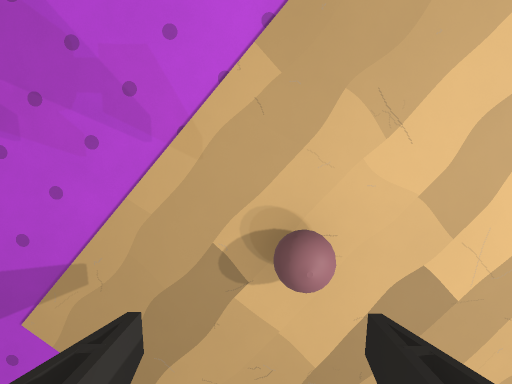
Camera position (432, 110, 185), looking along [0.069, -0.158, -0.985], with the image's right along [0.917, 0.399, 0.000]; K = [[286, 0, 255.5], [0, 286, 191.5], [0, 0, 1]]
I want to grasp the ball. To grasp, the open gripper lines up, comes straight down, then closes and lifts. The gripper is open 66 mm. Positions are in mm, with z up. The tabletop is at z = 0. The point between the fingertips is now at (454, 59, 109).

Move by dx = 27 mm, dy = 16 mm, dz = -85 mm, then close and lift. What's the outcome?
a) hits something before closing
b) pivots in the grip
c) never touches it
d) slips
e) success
d

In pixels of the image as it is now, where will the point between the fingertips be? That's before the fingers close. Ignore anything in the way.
(308, 231)

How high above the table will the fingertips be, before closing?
24 mm

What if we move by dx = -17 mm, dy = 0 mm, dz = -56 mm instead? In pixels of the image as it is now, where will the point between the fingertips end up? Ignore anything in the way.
(223, 244)

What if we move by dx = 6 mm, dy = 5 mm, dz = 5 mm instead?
(282, 338)
